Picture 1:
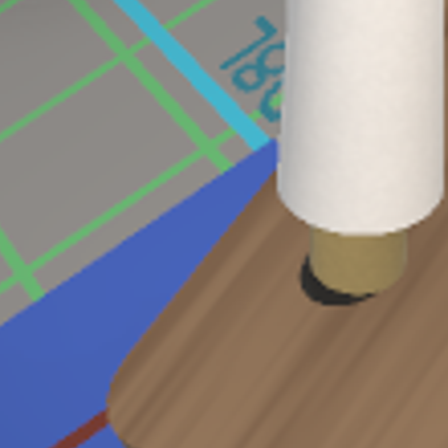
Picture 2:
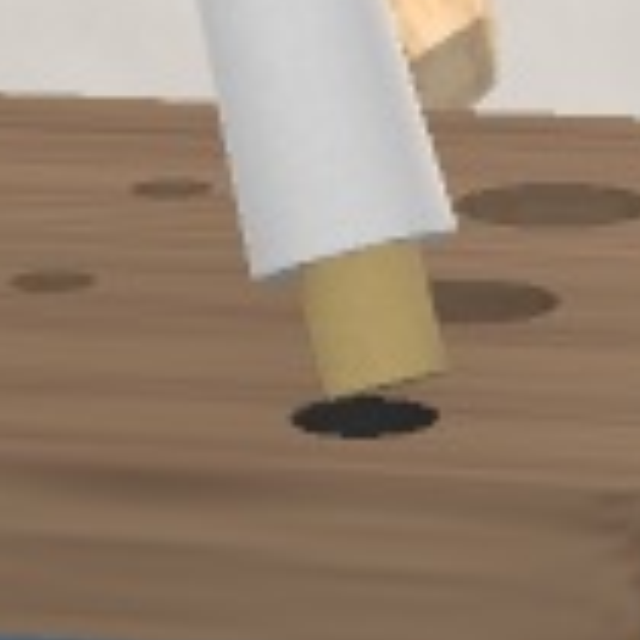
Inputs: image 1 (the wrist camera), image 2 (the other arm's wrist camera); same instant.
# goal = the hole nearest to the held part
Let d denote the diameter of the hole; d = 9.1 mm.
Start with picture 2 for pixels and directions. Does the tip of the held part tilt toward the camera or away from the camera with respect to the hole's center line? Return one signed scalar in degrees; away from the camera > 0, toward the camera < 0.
-18
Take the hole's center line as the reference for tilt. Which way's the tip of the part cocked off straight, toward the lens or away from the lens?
Toward
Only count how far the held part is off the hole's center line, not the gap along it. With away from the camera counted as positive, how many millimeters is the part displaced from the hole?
1.7 mm
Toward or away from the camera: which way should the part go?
Toward the camera
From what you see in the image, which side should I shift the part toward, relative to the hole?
The left
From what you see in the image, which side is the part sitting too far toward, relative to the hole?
The right
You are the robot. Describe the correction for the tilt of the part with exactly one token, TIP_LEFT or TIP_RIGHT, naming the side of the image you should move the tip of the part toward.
TIP_LEFT
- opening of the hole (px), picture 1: [352, 262]
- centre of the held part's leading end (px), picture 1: [357, 264]
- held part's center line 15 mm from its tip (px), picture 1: [362, 116]
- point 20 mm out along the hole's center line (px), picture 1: [264, 93]
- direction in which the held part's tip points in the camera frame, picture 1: [-0.03, 0.86, 0.50]
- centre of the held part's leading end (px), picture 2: [387, 386]
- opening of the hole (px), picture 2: [364, 417]
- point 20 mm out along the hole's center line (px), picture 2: [360, 108]
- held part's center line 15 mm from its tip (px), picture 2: [330, 159]
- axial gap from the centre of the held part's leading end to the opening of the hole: 1.6 mm
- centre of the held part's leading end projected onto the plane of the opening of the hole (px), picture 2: [388, 409]
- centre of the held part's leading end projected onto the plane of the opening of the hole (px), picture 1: [364, 276]
